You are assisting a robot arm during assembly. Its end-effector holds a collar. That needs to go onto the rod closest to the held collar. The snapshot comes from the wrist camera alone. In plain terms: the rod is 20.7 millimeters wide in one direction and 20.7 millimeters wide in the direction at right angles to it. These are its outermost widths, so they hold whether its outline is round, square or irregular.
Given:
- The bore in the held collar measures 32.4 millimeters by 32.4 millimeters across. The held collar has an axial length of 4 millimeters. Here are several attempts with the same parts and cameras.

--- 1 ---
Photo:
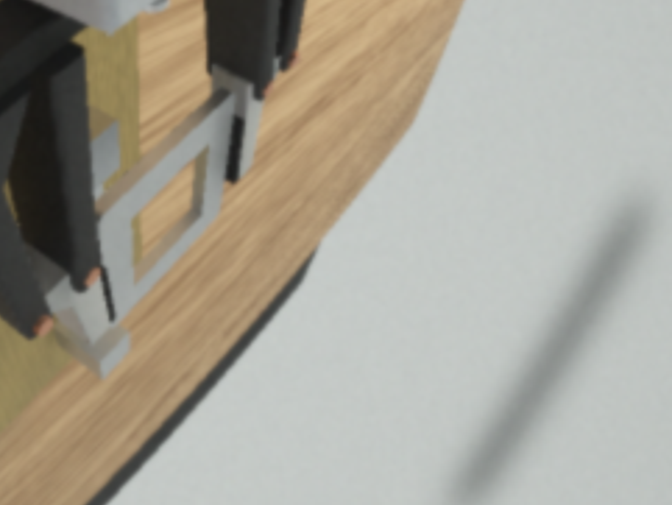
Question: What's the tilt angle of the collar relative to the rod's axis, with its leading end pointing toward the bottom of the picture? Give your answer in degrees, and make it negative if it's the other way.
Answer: 0
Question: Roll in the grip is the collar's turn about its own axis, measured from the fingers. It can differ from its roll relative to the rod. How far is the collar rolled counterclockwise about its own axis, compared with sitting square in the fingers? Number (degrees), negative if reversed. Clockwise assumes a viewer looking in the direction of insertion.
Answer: -3

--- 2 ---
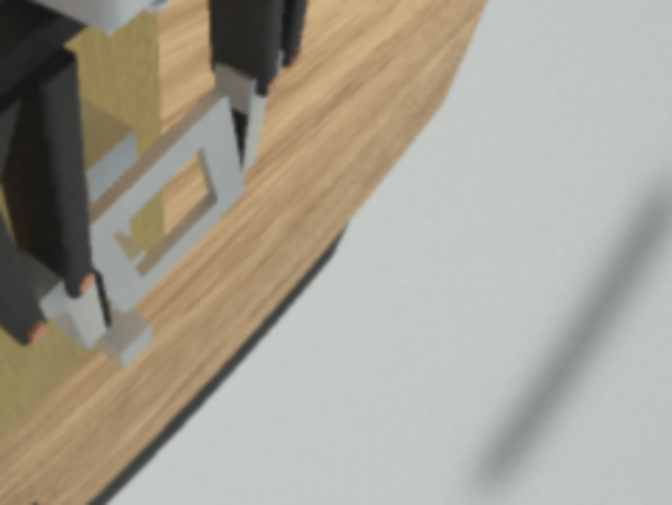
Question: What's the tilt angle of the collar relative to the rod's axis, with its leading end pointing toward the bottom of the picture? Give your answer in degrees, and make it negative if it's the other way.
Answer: -5
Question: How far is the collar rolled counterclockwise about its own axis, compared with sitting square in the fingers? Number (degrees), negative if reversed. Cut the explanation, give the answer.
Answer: 14

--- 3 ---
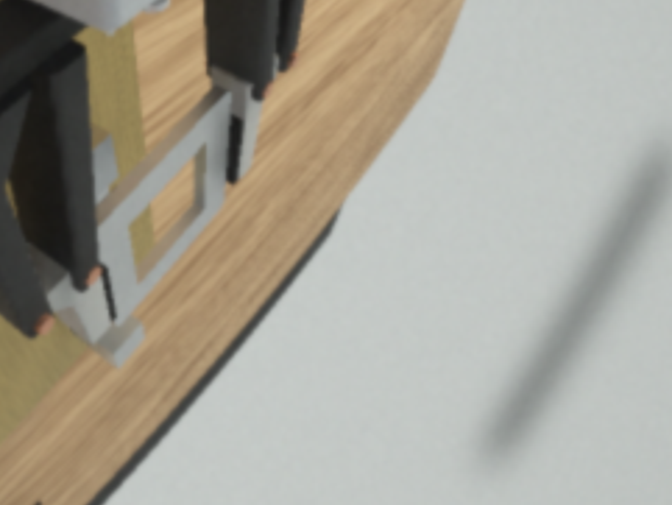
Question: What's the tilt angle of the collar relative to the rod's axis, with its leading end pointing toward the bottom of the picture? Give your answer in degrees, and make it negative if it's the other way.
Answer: 0
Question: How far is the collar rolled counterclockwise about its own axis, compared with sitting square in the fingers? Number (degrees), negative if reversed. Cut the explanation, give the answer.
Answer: 2

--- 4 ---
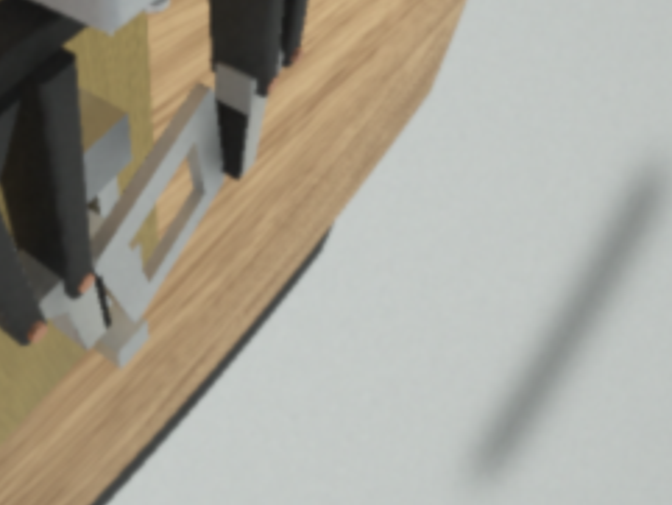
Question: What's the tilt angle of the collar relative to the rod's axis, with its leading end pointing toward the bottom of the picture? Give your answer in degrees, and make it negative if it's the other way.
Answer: 5
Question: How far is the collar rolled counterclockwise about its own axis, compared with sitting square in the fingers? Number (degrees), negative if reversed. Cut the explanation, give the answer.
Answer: 13

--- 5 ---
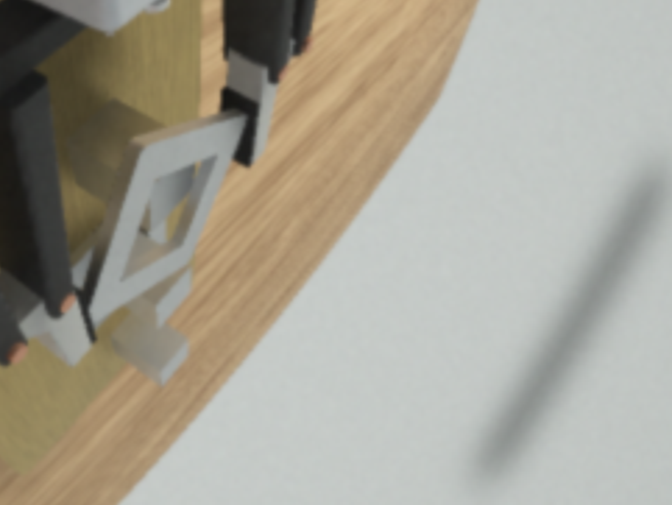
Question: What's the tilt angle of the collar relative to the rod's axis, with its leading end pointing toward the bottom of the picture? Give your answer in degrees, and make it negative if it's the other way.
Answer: 0
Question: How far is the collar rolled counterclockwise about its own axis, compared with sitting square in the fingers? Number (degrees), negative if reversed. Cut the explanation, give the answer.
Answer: -31

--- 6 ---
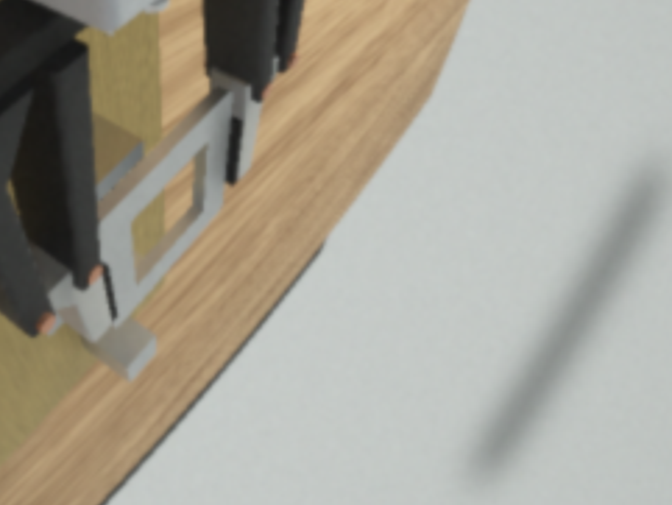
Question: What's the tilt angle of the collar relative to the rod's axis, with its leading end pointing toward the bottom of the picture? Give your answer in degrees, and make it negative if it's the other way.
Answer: 0
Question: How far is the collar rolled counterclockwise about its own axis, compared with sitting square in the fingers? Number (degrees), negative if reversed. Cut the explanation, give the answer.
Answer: 0

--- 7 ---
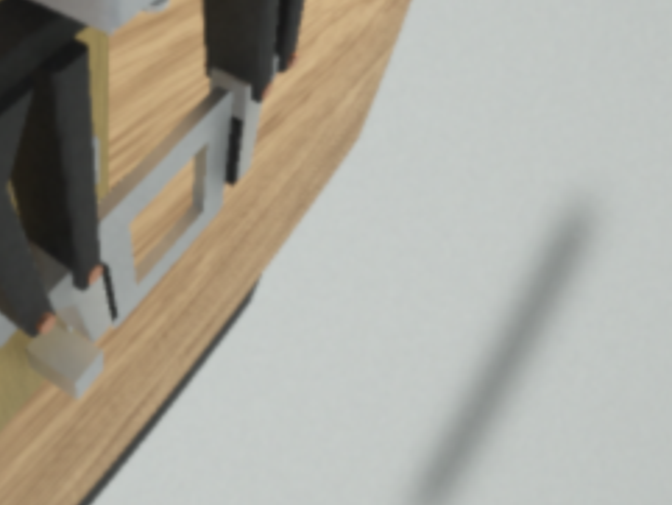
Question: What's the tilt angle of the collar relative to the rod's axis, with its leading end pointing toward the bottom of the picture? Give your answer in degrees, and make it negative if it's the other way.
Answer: -3
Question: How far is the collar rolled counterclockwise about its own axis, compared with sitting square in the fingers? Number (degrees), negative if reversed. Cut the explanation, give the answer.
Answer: 0

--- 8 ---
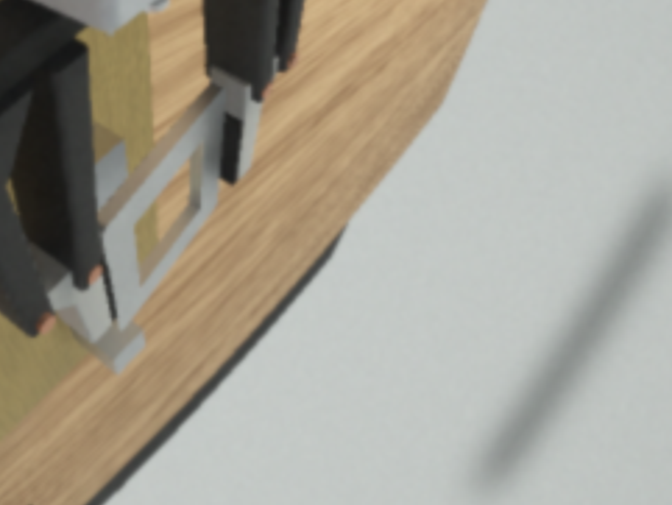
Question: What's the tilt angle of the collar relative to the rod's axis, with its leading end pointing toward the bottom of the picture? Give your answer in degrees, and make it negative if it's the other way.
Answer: 6
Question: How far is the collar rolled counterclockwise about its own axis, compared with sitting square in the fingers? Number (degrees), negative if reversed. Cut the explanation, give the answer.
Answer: 0
